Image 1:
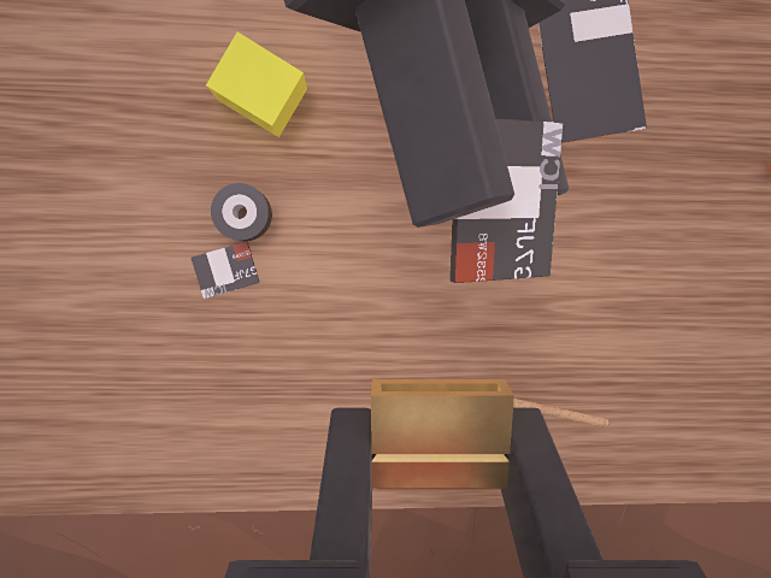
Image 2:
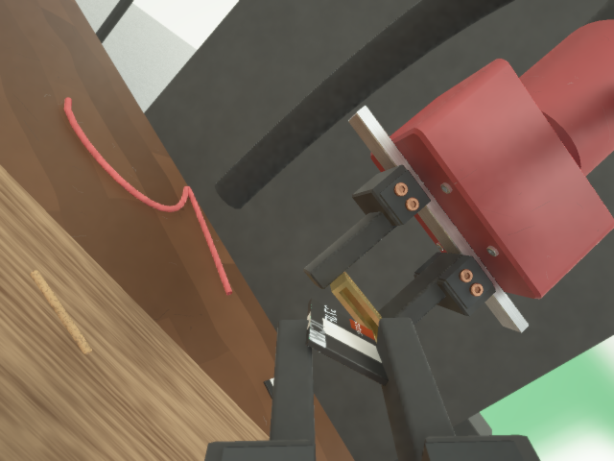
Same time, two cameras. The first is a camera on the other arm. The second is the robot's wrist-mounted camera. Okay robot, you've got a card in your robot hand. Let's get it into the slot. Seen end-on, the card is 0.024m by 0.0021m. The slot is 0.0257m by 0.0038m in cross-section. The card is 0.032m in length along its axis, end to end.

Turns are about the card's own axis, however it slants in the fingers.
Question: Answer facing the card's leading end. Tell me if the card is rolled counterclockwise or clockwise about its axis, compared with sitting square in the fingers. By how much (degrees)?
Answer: 29.7 degrees counterclockwise
